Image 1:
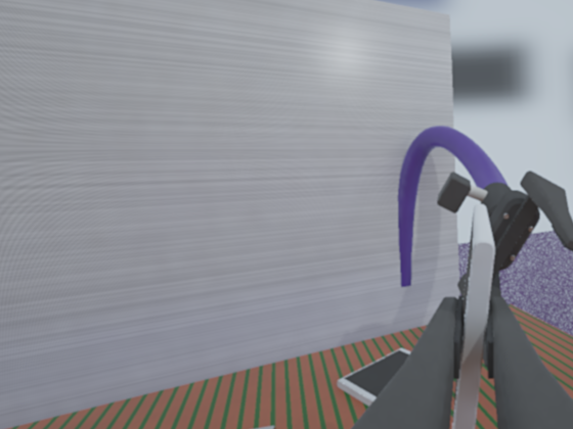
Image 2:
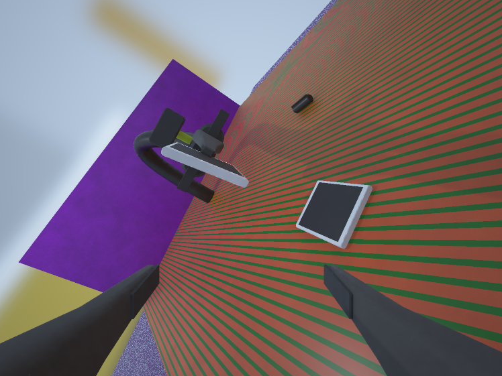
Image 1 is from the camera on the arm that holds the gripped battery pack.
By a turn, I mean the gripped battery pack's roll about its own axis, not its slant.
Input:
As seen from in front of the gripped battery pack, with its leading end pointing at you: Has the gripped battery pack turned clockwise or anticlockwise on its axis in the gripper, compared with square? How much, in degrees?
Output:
Anticlockwise, 6°
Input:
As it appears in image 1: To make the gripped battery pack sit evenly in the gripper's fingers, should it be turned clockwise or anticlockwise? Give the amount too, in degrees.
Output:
Anticlockwise, 6°
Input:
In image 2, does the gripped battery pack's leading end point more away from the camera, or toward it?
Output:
Toward
